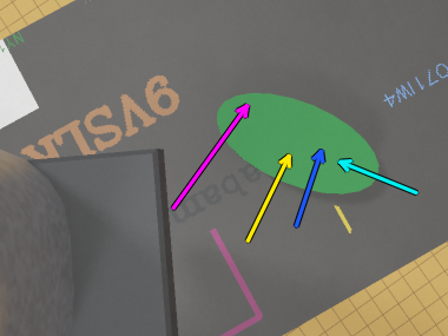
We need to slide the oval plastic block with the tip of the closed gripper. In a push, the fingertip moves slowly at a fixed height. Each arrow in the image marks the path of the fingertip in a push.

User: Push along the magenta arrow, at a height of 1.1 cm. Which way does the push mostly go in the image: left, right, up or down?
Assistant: up

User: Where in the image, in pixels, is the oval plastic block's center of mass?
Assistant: [294, 143]

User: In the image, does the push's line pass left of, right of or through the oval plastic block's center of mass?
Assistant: Left of it

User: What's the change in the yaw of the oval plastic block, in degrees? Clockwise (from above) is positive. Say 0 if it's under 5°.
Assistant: 32
